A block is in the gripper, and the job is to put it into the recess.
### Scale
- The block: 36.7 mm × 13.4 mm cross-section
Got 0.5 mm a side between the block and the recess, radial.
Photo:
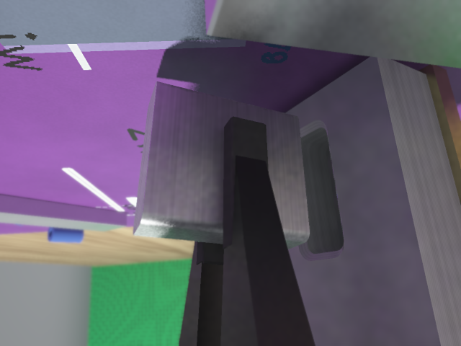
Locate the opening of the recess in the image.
(312, 189)
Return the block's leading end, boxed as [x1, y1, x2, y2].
[275, 112, 310, 251]
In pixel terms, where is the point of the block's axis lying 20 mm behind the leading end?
(223, 169)
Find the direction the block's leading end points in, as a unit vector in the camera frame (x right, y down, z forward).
[0.93, 0.16, 0.34]
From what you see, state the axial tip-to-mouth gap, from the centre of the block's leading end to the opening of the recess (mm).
12.0
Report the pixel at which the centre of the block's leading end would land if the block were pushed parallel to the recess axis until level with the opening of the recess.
(321, 184)
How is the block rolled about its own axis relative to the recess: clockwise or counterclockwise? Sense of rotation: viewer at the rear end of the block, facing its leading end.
Counterclockwise
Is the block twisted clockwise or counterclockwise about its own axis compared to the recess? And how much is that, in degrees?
5° counterclockwise
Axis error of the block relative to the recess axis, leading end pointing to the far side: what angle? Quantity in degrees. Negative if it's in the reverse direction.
-11
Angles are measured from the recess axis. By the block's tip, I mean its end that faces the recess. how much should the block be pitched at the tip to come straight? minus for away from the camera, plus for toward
-11°
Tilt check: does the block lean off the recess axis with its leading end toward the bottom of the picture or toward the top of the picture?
Down
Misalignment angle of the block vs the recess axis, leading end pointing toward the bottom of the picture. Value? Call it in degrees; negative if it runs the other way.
3
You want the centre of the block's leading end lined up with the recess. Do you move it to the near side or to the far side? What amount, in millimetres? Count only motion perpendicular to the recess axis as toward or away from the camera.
3.7 mm to the far side
